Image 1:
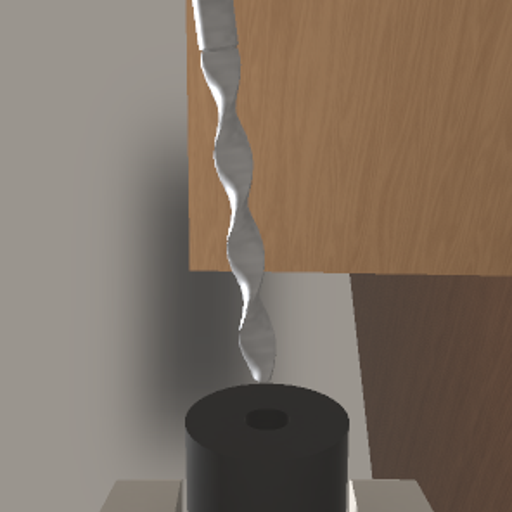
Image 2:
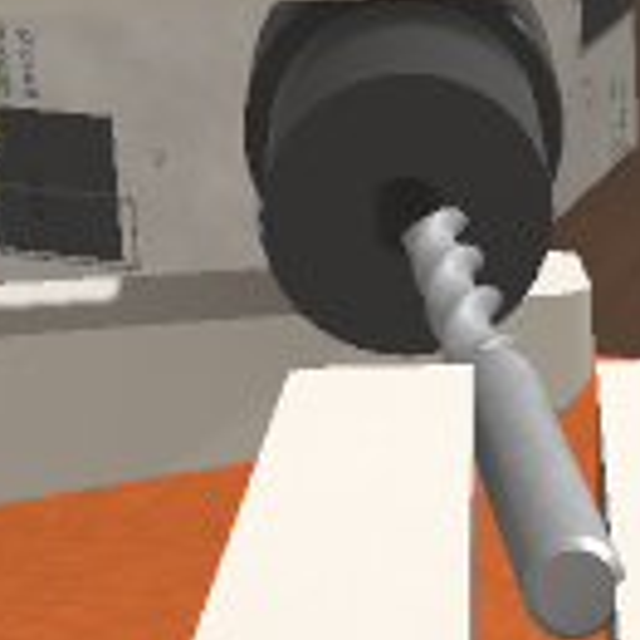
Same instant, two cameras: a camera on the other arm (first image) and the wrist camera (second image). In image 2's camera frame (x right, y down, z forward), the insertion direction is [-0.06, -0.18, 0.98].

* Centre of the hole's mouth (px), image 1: (266, 419)
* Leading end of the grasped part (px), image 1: (261, 376)
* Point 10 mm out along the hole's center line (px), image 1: (267, 316)
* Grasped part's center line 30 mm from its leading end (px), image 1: (217, 39)
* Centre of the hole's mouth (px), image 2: (407, 215)
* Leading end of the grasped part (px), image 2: (434, 230)
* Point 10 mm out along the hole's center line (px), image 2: (409, 285)
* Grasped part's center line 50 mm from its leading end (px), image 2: (563, 561)
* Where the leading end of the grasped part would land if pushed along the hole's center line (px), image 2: (433, 206)
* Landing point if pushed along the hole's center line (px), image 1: (261, 412)
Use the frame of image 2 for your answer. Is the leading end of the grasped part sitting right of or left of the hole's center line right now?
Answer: Right
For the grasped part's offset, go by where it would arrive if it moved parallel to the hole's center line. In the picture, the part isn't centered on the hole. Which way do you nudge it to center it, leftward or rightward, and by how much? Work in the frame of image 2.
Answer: Leftward, 1 mm
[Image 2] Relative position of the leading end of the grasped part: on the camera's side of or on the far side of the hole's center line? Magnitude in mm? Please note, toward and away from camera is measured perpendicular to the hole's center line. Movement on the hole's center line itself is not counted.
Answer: 0 mm
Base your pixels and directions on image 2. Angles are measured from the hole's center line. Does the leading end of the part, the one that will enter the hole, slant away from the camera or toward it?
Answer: away
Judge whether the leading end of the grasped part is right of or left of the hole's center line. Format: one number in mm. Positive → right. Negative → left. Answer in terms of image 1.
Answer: 0
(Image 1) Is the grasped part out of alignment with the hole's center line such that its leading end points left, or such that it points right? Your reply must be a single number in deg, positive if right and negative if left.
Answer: 7.0
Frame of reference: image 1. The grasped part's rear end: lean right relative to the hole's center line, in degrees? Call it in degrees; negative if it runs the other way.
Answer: -7.0
